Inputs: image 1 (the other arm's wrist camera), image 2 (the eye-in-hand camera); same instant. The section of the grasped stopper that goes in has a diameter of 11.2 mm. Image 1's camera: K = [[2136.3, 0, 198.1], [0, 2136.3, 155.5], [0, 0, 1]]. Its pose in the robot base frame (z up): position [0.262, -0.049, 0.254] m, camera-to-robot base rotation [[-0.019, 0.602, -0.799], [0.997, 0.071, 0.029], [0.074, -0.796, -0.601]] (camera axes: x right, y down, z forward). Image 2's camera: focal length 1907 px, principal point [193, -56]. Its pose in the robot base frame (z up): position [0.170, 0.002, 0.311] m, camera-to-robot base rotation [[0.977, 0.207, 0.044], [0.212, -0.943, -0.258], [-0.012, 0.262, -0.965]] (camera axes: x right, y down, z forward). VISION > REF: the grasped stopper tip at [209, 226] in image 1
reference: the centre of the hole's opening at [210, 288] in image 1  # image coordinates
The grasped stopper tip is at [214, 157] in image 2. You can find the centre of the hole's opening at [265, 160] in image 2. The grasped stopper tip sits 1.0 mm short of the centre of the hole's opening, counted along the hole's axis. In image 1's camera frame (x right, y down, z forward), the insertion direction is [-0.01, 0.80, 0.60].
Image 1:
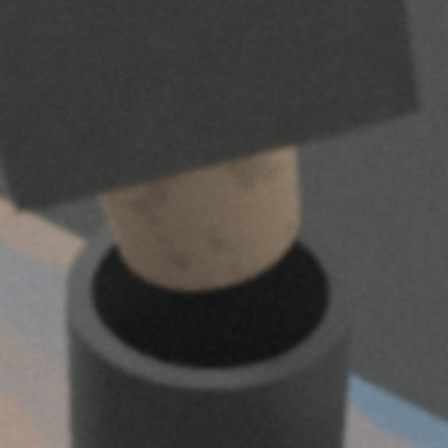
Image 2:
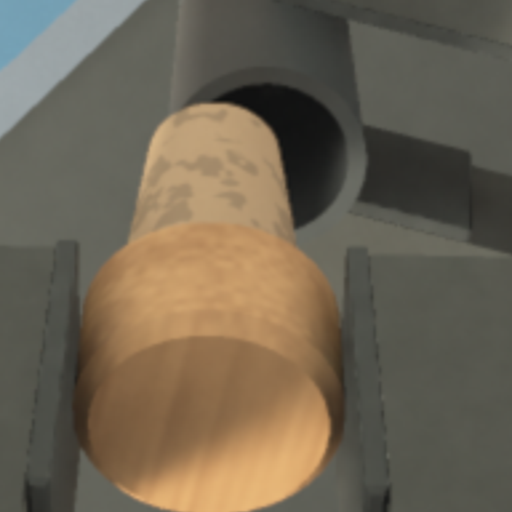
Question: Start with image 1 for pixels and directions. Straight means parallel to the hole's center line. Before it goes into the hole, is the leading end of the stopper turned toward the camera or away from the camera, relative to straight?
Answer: away

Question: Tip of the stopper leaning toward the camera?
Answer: No

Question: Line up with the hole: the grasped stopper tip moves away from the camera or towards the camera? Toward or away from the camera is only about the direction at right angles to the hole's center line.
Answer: towards

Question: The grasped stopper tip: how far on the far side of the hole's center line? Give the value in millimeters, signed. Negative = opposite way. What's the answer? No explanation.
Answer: 3.6

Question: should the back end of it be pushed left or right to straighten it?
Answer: right
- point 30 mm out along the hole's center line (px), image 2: [269, 395]
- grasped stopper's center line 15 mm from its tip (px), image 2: [211, 300]
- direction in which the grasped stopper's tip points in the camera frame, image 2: [0.02, -0.49, 0.87]
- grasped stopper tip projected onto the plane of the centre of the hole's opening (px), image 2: [214, 151]
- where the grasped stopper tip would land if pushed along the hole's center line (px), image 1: [208, 241]

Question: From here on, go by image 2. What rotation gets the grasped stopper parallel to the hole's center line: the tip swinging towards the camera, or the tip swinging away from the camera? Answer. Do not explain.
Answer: away

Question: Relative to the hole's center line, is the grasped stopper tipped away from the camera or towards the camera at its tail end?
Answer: away
